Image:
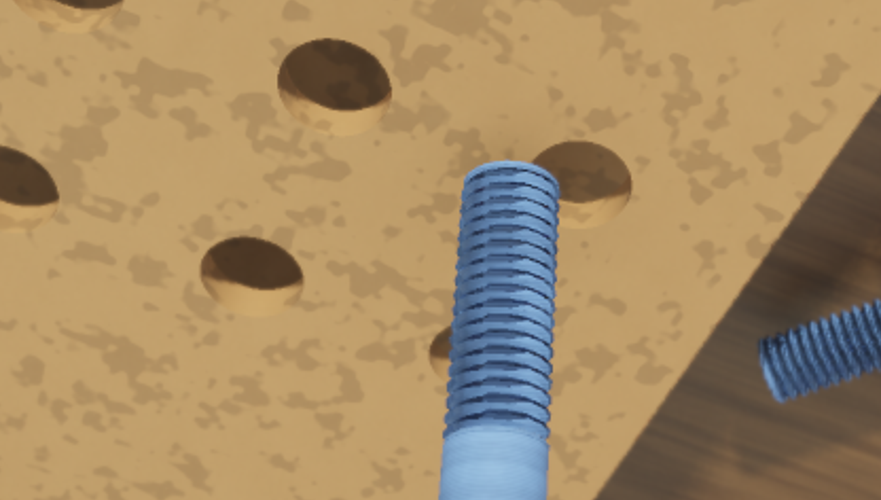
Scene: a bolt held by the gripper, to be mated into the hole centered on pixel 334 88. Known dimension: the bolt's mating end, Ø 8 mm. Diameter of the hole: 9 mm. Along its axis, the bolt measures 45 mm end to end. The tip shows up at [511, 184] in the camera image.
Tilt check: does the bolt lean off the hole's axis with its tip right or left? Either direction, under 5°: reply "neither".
neither

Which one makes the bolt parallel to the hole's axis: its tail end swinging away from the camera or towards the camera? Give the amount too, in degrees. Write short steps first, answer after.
If it were straight, the bolt would be seen about 35° from end-on
It's seen about 59° from end-on
Its tail end leans 59 - 35 = 24° away from the camera, so its tip points towards the camera
=> 24° towards

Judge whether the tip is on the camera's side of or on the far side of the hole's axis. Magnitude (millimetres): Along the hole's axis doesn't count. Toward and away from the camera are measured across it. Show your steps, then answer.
Tip at [511, 184], hole at [334, 88]
Gap along the axis ≈ 2.9 mm
Pushed straight in, it lands at [513, 164]
Its miss has a component of 42.0 px away from the camera
Scale that way ≈ 10.39 px/mm
Offset = 42.0 / 10.39 = 4.0 mm
=> 4.0 mm to the far side

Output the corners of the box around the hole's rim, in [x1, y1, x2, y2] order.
[277, 38, 391, 136]

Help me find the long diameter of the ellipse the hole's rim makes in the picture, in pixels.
116

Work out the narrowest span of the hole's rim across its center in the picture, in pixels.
95
